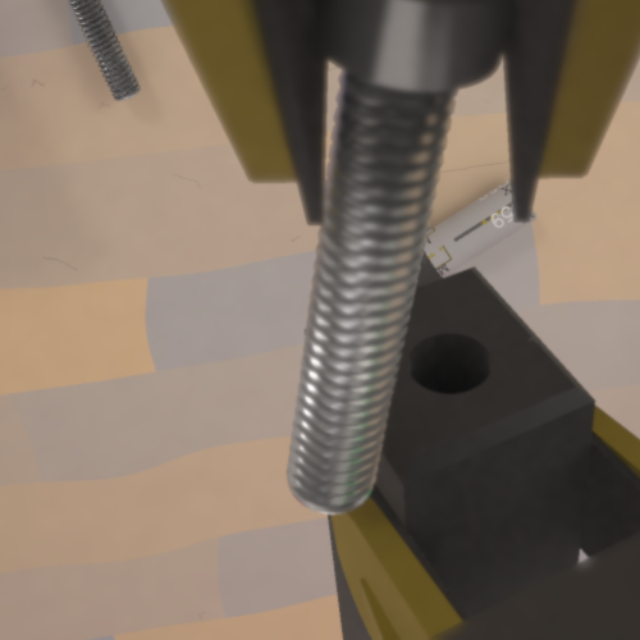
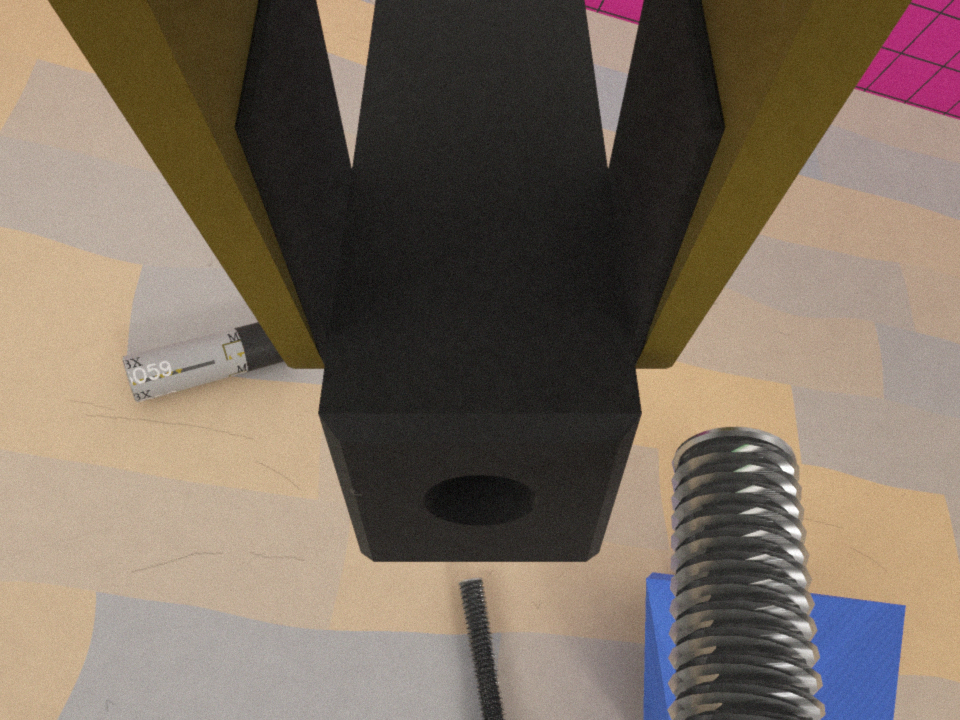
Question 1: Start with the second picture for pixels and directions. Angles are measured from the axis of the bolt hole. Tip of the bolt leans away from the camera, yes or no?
Yes
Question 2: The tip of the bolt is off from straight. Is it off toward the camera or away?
away
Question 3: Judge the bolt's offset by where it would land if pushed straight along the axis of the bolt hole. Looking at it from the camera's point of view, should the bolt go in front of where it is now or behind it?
behind
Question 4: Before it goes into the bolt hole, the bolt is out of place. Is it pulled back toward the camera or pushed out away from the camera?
Pulled back
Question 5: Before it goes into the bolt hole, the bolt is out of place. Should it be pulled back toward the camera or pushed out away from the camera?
Pushed out
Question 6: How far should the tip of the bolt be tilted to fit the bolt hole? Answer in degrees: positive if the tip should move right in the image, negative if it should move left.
-9°
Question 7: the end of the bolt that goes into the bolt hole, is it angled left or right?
right
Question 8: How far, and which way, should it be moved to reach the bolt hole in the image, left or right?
17.7 mm left
